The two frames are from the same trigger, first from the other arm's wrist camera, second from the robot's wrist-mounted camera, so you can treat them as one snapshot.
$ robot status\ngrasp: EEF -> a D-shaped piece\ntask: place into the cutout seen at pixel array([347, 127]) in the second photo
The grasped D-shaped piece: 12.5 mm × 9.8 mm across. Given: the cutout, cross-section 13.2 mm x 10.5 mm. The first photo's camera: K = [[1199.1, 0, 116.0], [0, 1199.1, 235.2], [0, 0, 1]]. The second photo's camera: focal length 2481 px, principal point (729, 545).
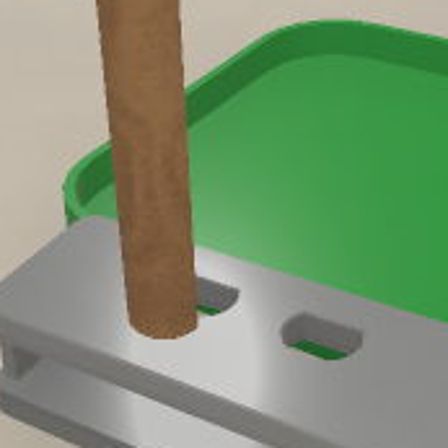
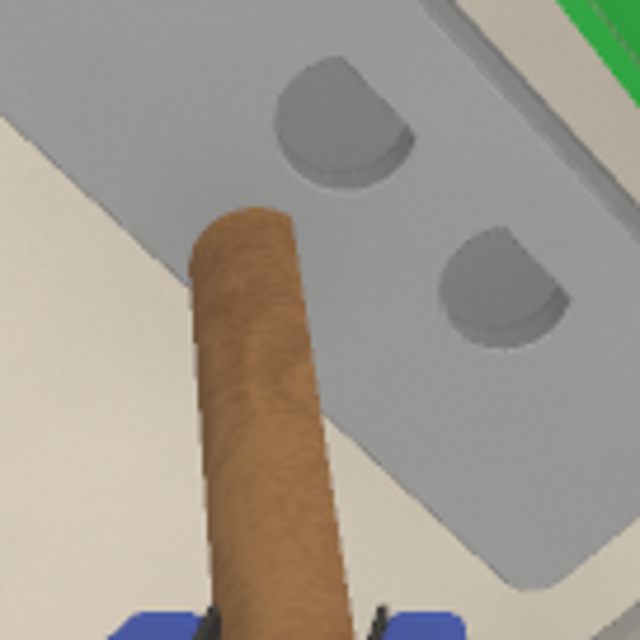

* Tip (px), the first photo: (166, 316)
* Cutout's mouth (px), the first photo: (199, 292)
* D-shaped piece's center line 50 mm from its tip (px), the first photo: (145, 38)
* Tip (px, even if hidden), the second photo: (257, 265)
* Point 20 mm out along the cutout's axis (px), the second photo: (372, 212)
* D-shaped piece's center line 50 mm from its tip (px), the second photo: (292, 560)
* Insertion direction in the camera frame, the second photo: [-0.24, -0.51, 0.83]
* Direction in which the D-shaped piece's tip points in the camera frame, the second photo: [-0.21, -0.55, 0.81]
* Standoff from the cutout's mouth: 5.2 mm
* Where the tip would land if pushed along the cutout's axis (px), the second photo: (252, 242)
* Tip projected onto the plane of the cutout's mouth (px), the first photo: (168, 342)
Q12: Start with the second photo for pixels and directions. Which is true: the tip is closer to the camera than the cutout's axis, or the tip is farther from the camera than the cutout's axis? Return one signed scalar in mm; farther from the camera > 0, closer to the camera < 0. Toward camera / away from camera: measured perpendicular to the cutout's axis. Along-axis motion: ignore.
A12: 9.5
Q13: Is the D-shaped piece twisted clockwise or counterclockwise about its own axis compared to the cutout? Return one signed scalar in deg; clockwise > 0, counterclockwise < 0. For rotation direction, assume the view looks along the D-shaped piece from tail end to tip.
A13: 38.0
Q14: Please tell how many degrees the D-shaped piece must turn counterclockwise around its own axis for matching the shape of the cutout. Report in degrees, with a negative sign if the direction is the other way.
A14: 38.0
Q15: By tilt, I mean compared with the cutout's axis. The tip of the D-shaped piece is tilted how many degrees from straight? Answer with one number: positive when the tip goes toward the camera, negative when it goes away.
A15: +2.0°
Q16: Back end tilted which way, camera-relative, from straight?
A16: Away from the camera.
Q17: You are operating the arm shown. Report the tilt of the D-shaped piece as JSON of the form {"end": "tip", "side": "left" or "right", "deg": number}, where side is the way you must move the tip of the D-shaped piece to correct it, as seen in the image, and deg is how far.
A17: {"end": "tip", "side": "left", "deg": 1.9}
